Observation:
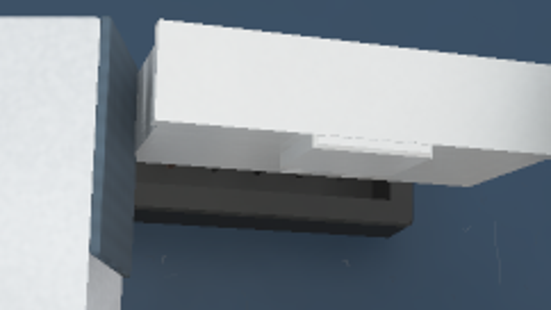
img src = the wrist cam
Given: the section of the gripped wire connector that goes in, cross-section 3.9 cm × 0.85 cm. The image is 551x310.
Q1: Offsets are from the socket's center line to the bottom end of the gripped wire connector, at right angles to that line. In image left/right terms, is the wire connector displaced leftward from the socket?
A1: No
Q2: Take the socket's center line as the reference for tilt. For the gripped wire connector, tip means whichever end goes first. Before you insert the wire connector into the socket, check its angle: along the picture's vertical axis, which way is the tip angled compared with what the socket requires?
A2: Up
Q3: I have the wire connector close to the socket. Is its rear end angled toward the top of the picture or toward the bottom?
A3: Bottom
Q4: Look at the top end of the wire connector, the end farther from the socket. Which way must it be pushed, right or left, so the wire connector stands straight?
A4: Left
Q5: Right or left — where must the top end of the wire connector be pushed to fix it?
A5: It must be pushed to the left.
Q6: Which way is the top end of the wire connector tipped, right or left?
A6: It's tipped right.
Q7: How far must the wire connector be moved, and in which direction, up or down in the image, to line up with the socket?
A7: 3.8 mm up
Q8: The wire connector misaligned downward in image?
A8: Yes
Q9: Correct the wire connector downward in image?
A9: No
